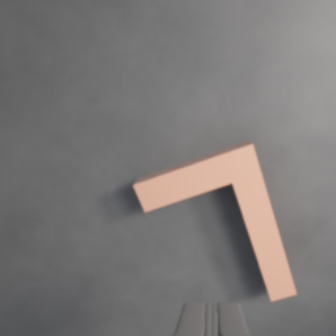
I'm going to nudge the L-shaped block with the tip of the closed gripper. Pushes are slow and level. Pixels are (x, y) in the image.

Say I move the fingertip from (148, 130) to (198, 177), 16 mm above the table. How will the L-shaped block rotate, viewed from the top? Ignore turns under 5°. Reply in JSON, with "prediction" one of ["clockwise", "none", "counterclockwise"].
{"prediction": "none"}
